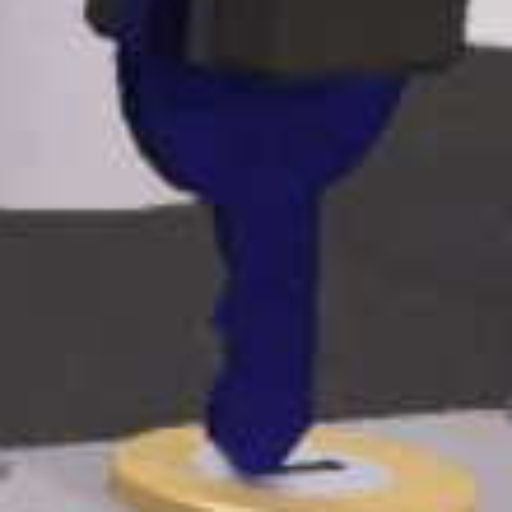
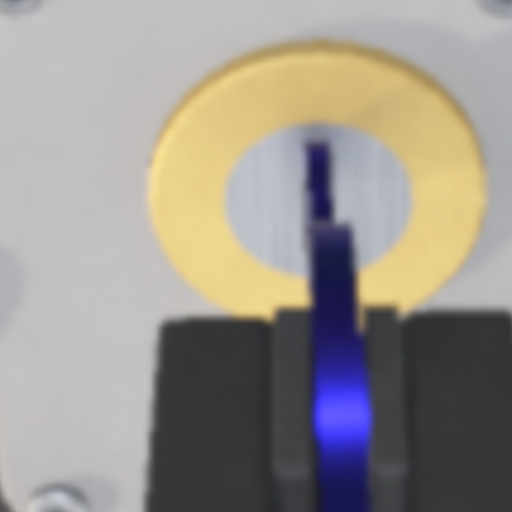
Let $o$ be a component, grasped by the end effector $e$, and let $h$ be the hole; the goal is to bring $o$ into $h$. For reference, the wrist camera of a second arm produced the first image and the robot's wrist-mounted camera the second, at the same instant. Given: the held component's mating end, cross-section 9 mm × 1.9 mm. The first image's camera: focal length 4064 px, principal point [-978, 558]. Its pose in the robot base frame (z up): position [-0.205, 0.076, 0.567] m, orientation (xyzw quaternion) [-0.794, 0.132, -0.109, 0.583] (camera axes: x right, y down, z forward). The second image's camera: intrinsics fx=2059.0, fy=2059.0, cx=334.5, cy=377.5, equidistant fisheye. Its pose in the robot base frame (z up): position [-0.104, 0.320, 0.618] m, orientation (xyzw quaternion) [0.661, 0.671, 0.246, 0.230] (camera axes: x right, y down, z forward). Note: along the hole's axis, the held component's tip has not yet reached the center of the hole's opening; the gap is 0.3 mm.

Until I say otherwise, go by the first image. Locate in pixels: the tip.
[255, 470]
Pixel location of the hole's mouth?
[292, 469]
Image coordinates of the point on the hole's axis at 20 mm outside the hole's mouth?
[322, 212]
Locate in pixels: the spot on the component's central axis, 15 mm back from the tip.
[261, 277]
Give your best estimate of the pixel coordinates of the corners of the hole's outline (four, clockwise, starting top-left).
[231, 470], [334, 460], [352, 468], [249, 477]
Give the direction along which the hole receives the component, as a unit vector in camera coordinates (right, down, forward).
[-0.02, 0.95, 0.30]
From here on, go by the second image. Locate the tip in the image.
[316, 167]
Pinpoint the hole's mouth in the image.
[318, 202]
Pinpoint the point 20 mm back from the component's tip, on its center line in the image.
[328, 307]
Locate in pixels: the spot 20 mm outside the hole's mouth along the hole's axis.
[321, 360]
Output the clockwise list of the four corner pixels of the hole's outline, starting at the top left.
[304, 152], [333, 152], [331, 250], [303, 250]
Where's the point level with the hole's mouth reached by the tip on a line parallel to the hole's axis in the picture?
[316, 165]
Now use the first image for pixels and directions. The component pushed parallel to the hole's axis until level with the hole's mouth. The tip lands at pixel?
[255, 473]
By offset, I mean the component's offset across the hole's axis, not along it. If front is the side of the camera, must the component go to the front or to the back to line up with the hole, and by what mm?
To the back, 2.3 mm.
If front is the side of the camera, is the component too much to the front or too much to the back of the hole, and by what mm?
Too much to the front, 2.3 mm.
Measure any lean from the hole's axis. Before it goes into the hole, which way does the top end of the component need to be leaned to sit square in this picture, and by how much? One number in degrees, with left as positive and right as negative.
-4°
